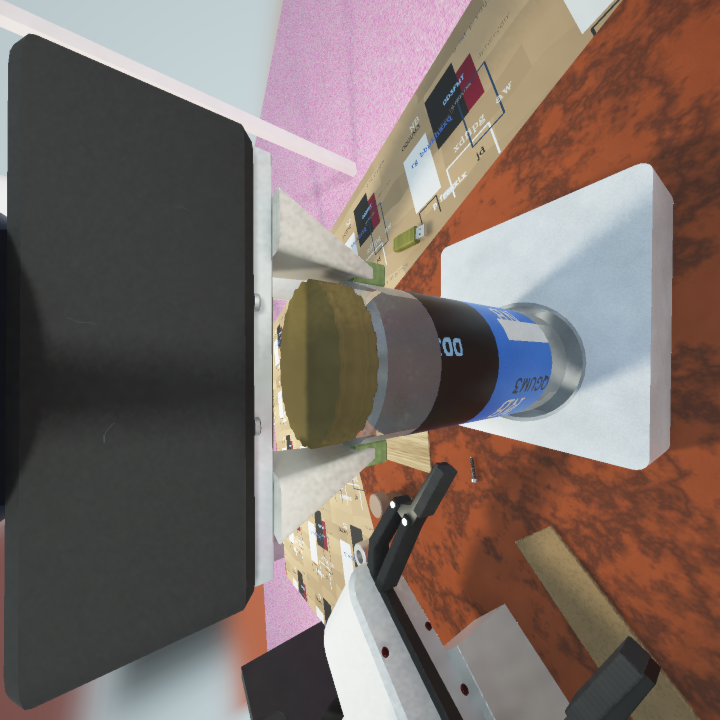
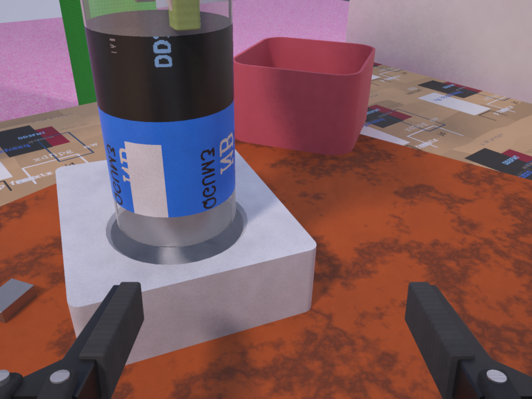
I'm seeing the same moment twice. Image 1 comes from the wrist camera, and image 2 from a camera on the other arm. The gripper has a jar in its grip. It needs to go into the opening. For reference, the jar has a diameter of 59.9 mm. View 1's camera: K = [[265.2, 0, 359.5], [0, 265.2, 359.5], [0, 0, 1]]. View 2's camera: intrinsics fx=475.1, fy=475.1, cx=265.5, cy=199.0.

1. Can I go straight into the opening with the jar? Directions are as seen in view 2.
Yes. It's lined up and straight, so push it straight in.
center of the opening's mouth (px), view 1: (512, 361)
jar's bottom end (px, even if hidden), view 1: (509, 361)
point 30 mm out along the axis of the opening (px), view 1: (483, 362)
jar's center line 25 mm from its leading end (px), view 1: (484, 362)
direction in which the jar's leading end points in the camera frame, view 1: [0.85, 0.00, 0.53]
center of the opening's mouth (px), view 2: (178, 221)
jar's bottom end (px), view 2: (177, 215)
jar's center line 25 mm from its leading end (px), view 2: (173, 172)
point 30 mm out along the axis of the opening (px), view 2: (173, 169)
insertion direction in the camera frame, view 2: [-0.02, 0.86, 0.51]
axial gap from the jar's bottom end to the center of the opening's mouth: 3.8 mm
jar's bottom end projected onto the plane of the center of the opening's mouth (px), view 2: (178, 221)
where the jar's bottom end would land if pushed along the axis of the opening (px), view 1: (512, 361)
